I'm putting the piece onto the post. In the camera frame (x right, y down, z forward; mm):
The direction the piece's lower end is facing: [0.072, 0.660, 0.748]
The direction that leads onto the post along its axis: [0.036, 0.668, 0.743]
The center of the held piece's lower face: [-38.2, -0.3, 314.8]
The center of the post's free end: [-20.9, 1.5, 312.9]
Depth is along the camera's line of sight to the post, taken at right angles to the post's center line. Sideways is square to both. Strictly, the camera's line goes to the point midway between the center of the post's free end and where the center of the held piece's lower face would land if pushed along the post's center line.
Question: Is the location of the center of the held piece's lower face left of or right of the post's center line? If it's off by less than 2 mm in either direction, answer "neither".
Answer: left
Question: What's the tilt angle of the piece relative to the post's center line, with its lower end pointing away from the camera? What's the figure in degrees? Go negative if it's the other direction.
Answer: 0.2
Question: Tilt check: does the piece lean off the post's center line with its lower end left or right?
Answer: right
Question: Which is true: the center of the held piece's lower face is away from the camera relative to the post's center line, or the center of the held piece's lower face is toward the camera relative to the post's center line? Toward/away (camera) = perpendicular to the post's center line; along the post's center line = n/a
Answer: away
